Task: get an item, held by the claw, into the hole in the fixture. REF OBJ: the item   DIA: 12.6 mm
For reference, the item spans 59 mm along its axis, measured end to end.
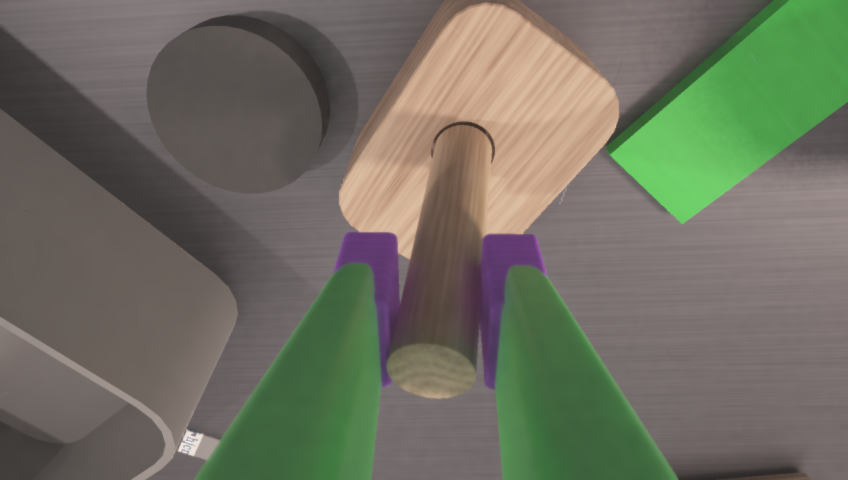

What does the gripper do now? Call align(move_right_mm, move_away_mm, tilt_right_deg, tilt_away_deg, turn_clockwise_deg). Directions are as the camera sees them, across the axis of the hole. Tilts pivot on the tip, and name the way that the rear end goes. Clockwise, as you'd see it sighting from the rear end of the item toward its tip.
align(-0.1, 1.4, 7, -7, 0)
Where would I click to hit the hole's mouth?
(462, 151)
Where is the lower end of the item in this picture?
(463, 150)
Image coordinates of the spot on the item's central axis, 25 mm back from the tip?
(452, 221)
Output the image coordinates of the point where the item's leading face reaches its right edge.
(491, 149)
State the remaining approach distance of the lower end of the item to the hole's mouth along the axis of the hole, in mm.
2.3 mm
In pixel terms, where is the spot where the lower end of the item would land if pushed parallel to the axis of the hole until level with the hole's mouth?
(462, 146)
